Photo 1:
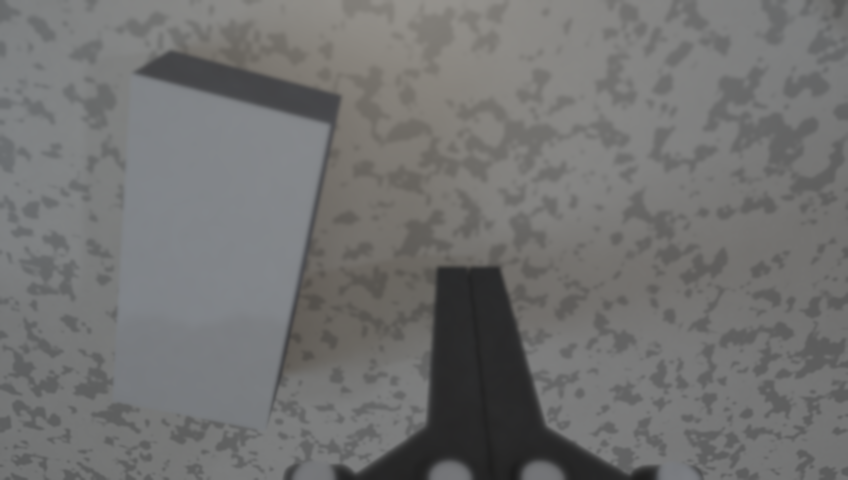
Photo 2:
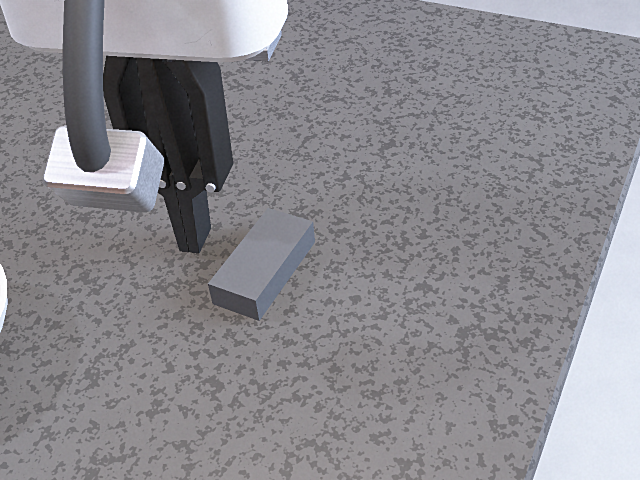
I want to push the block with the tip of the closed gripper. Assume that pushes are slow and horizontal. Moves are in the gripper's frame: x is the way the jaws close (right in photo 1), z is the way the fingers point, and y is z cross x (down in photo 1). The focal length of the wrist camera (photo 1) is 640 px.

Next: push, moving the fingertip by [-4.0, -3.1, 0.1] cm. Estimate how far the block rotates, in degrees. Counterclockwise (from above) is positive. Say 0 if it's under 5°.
29

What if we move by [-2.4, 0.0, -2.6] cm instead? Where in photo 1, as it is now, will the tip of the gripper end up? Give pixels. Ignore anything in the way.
[314, 416]

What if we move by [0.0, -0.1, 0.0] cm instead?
[466, 311]

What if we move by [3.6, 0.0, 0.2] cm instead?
[658, 307]
